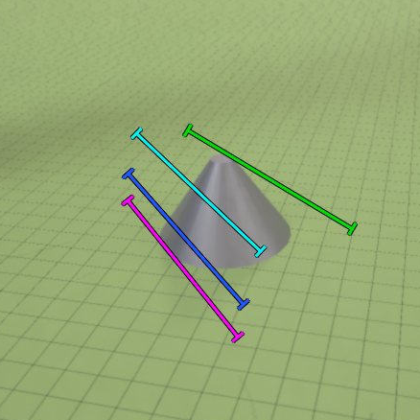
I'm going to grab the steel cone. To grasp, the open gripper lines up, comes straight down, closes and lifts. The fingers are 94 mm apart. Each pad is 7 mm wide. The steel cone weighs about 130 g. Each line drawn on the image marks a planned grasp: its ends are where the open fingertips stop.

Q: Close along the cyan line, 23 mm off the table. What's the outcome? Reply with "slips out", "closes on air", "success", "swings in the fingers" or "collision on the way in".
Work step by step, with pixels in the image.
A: Open fingertips: [136, 133] and [260, 251]
Way in: clear.
Between the pads: nothing. They close 3 mm to the side of it.
Answer: closes on air
